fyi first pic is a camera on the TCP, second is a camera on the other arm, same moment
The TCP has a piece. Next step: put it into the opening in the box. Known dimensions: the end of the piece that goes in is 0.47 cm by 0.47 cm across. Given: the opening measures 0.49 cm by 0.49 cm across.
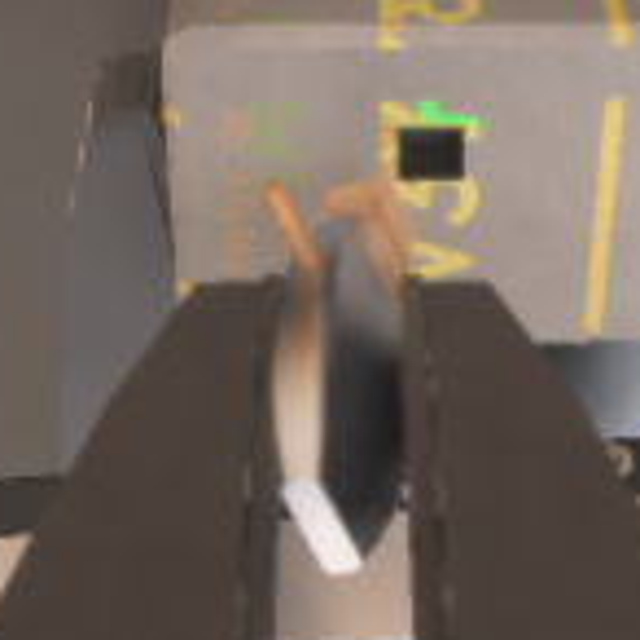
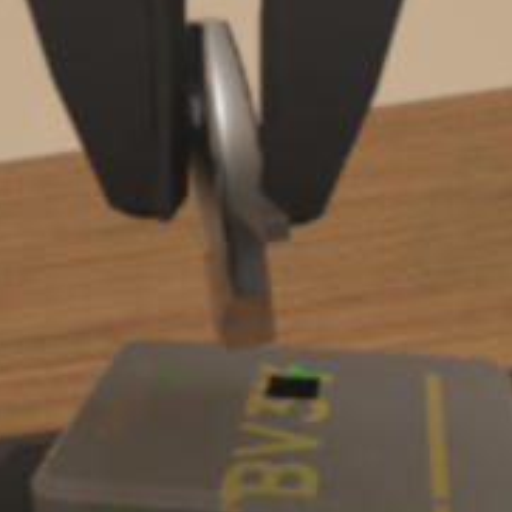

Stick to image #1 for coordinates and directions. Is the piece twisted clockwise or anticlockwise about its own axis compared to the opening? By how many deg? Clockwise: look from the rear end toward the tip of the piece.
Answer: 22° anticlockwise

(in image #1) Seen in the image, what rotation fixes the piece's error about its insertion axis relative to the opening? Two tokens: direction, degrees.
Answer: clockwise 22

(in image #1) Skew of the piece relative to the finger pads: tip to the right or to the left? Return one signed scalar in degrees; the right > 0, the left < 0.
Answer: 7

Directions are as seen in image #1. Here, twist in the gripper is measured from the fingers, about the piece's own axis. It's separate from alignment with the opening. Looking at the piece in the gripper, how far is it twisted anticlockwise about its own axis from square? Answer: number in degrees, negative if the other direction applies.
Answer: 22

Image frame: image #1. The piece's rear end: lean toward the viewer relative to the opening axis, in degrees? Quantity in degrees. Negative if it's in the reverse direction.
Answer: 1
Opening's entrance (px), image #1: (431, 153)
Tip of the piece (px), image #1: (371, 207)
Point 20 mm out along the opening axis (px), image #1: (448, 346)
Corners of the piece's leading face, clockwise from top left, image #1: (327, 189), (390, 172), (414, 224), (353, 241)
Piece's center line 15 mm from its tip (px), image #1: (348, 354)
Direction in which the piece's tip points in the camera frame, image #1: [0.10, -0.48, 0.87]
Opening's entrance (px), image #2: (293, 387)
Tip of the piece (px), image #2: (244, 338)
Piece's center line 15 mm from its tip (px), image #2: (226, 179)
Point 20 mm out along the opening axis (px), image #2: (297, 180)
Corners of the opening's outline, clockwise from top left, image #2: (270, 374), (321, 377), (317, 401), (263, 397)
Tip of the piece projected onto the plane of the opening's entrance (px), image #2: (244, 388)
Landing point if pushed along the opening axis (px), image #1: (370, 163)

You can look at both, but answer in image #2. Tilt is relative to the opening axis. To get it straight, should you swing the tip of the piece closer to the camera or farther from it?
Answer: farther

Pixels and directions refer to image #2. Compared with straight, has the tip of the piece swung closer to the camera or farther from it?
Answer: closer
